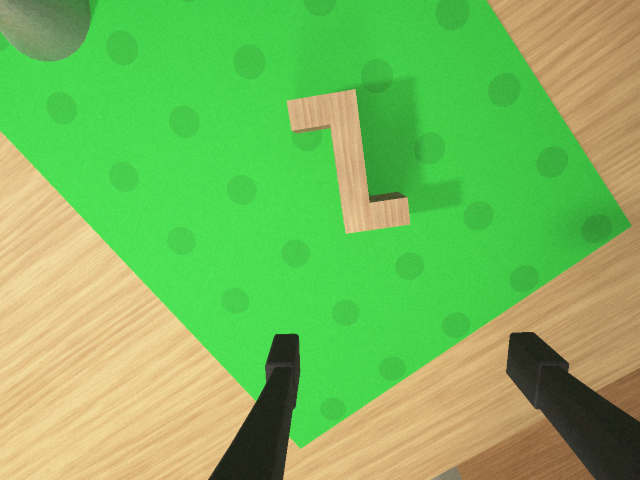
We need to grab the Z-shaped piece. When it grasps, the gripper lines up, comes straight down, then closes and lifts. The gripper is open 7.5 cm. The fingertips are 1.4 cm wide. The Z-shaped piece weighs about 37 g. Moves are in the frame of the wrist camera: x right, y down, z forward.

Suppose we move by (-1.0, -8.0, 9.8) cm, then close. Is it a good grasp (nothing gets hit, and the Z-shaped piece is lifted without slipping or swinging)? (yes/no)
yes

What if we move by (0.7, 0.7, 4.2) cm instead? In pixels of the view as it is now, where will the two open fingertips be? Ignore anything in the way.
(319, 343) and (478, 342)

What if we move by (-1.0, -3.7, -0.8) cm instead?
(269, 254) and (489, 252)

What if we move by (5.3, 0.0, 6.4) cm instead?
(404, 318) and (547, 317)

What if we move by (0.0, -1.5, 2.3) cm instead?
(302, 302) and (479, 301)
